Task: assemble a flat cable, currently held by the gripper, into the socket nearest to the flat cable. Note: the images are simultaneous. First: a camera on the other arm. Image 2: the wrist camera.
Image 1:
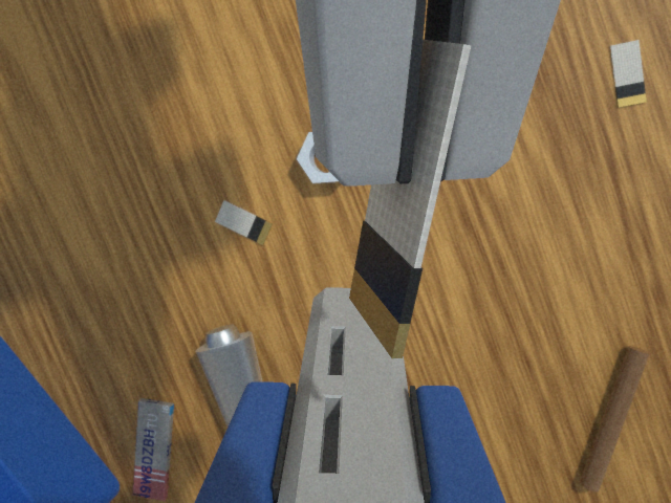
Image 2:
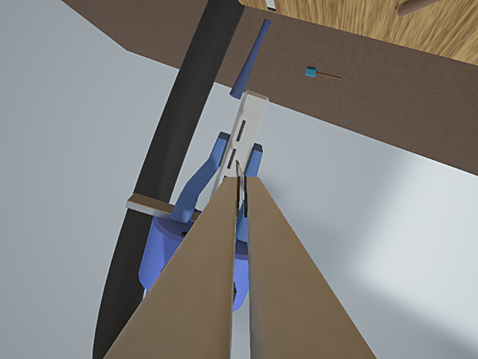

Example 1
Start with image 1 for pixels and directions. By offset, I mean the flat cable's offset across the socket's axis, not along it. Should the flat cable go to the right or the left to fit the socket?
It should go to the left.

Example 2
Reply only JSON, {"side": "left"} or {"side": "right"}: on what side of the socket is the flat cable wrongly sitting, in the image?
{"side": "right"}

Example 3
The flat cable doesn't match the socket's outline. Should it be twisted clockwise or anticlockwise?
clockwise

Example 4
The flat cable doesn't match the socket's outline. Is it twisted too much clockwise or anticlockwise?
anticlockwise

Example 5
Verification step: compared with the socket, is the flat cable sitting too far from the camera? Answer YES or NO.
NO

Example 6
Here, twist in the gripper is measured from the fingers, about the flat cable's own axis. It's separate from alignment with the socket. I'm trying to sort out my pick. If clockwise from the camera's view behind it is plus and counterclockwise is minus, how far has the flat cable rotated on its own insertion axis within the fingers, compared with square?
-2°

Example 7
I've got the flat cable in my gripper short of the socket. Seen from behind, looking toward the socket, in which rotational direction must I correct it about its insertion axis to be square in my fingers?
Clockwise

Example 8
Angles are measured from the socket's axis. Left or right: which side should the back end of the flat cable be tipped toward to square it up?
Left

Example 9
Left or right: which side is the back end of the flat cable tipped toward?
Right
